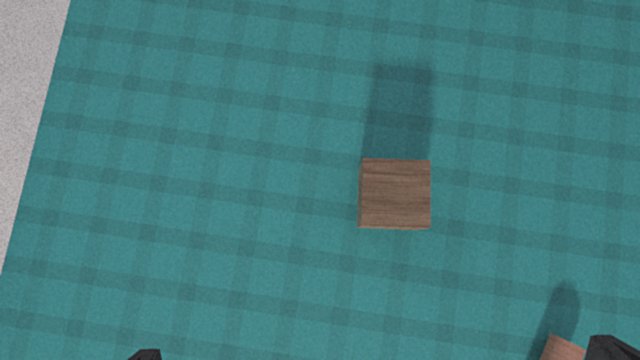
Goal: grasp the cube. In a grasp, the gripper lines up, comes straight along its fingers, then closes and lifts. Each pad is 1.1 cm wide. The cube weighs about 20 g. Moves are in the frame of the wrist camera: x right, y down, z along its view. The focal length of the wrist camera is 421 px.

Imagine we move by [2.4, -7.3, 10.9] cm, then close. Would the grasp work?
No.

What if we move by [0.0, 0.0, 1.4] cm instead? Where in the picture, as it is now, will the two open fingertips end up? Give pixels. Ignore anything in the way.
[183, 342] and [552, 331]
